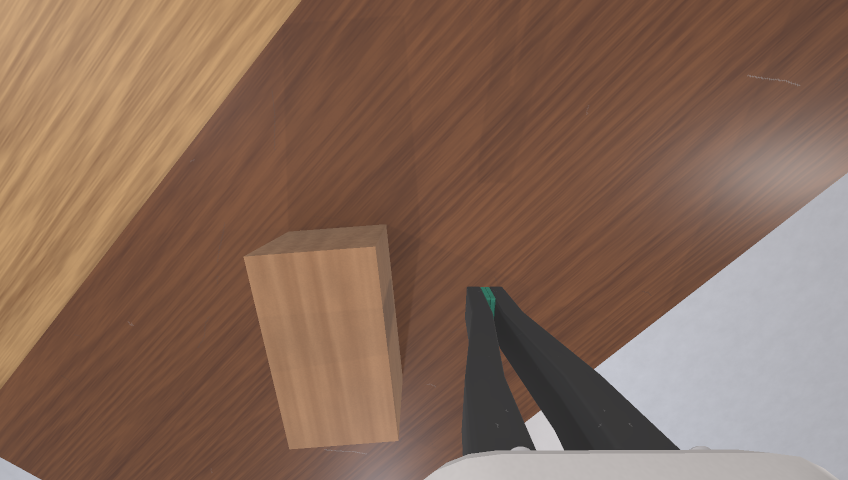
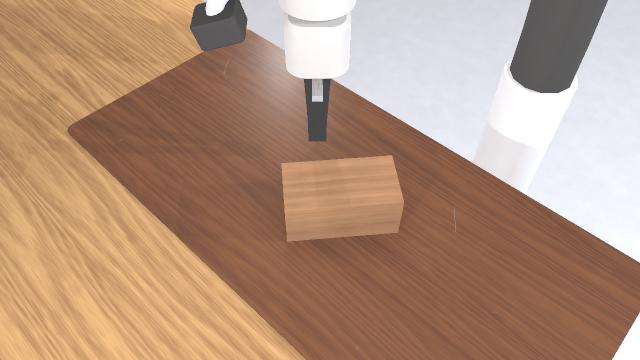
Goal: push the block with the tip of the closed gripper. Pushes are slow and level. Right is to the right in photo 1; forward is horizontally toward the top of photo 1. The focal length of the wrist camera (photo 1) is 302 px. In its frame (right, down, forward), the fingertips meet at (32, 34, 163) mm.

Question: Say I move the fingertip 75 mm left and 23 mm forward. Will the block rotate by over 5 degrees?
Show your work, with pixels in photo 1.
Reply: The push goes from (483, 303) to (340, 263).
In photo 1, it goes mostly left.
The center of mass is at (340, 330). Projected to the push's height, it's at (336, 338).
The push's line passes above the center of mass.
Pushing left, above the center of mass, turns it counterclockwise.
Answer: Yes

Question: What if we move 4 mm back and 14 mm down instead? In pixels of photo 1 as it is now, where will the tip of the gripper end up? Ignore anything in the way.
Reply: (478, 298)

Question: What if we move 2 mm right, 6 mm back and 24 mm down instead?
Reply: (478, 294)
